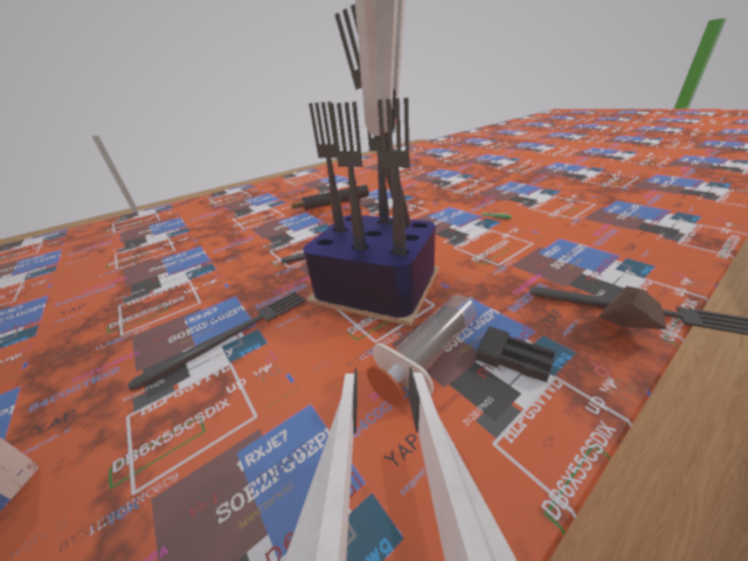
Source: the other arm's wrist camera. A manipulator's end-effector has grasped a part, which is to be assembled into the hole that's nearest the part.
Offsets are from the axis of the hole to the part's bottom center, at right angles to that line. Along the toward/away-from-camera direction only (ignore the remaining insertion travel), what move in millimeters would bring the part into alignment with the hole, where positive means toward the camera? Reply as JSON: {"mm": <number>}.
{"mm": -7.2}

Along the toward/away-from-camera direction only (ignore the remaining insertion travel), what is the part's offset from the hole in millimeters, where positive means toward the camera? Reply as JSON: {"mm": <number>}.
{"mm": 7.2}

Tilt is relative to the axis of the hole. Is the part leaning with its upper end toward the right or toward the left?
Its upper end is leaning toward the left.

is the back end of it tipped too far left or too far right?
left

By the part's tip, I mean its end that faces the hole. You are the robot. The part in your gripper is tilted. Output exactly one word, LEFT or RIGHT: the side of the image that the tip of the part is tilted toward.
RIGHT

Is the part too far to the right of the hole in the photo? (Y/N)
N

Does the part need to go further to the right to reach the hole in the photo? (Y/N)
Y

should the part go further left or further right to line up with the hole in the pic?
further right
